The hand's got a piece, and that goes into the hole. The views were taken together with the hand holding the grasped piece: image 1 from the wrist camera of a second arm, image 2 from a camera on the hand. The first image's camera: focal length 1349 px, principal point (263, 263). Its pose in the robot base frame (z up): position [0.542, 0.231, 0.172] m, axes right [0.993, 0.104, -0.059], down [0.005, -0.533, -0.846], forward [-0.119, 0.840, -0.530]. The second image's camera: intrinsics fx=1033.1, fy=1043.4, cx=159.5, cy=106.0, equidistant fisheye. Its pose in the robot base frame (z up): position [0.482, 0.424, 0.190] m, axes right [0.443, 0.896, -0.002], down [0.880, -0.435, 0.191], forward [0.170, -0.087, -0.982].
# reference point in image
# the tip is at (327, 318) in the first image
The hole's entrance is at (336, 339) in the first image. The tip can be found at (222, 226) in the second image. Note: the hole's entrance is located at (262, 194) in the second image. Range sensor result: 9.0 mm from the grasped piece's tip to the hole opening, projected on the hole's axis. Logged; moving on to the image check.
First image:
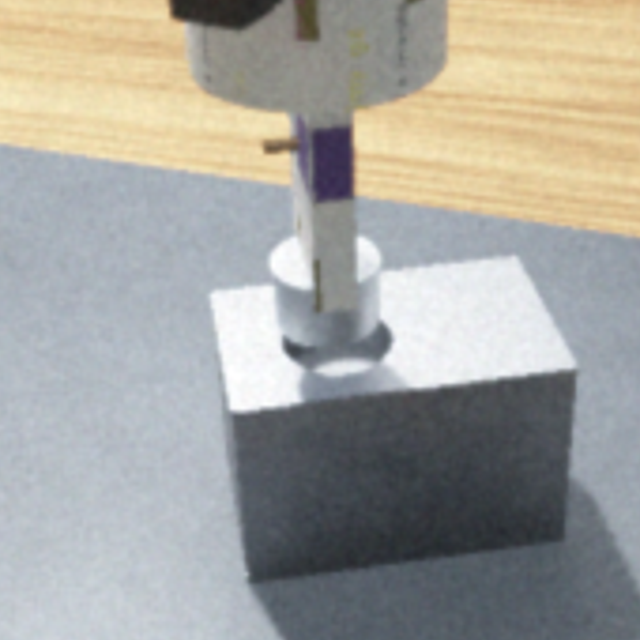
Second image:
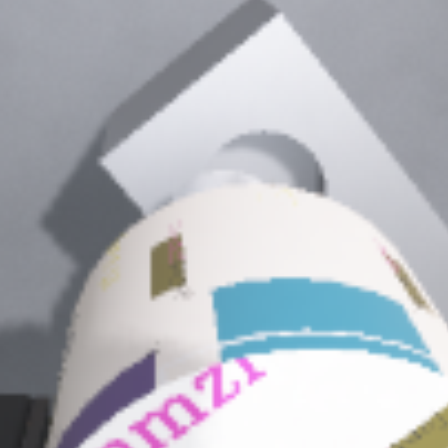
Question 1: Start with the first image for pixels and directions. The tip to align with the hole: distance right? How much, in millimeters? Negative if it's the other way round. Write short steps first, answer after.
Tip at (327, 318), hole at (336, 339)
Gap along the axis ≈ 9.0 mm
Pushed straight in, it lands at (329, 363)
Its miss has a component of 8.6 px left
Scale that way ≈ 5.96 px/mm
Offset = 8.6 / 5.96 = 1.4 mm
Final answer: 1.4
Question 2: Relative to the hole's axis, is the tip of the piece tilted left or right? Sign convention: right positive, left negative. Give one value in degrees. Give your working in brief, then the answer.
Tip at (327, 318)
50 mm back along its center line: (316, 29)
If it were straight, that would be at (315, 30)
The difference has a component of 0.9 px right
At about 7.01 px/mm, that's 0.9 / 7.01 = 0.1 mm
Its back end leans asin(0.1 / 50) = 0° that way
Final answer: 0
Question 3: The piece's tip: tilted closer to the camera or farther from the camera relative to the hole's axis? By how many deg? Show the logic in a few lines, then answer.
Tip at (327, 318)
50 mm back along its center line: (316, 29)
If it were straight, that would be at (315, 30)
The difference has a component of 0.6 px farther from the camera
At about 2.7 px/mm, that's 0.6 / 2.7 = 0.2 mm
Its back end leans asin(0.2 / 50) = 0° that way
Final answer: 0 deg
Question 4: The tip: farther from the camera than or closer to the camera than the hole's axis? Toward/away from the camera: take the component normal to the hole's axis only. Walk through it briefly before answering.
The first image: tip at (327, 318), hole at (336, 339)
The second image: tip at (222, 226), hole at (262, 194)
Let g be the gap along the axis, d the offset away from the first image's camera, and s the offset to the right in the first image
s ≈ -1.4 mm
In the first image it looks 3.4 mm out along the axis: 0.82 g + 0.58 d = 3.4
In the second image it looks -7.0 mm across the axis (right is positive): 0.98 d + 0.2 s = -7.0
Solving: g = 9.0 mm, d = -6.9 mm
Final answer: closer
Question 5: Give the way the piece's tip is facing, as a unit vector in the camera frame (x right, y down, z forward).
[0.06, 0.85, 0.53]
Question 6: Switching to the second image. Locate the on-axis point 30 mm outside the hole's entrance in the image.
(285, 260)
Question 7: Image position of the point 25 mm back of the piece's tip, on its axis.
(235, 289)
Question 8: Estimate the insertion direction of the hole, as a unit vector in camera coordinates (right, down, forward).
[0.00, -0.19, 0.98]
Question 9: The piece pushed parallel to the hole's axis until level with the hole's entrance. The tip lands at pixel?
(219, 208)
